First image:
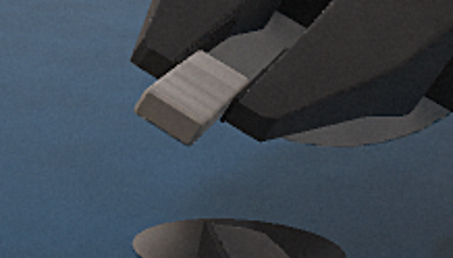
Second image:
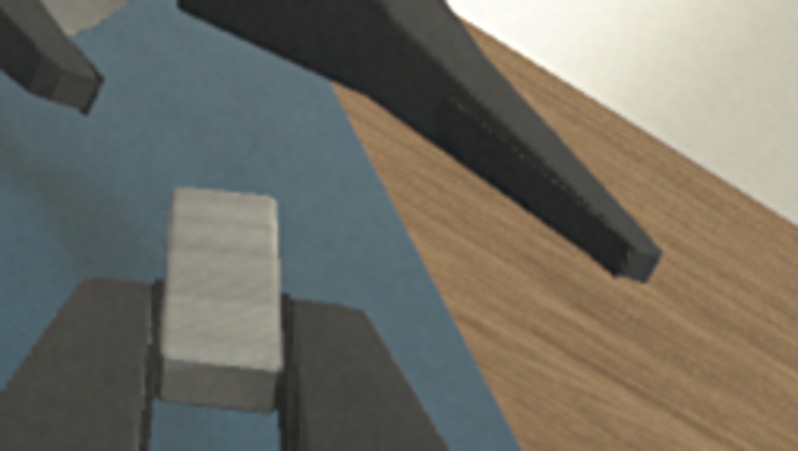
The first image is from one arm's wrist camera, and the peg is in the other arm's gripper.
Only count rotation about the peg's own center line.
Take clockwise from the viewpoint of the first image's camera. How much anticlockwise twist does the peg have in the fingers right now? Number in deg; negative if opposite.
0
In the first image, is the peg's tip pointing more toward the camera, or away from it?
Toward
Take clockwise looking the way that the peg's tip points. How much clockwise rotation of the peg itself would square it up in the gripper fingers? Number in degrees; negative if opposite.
0
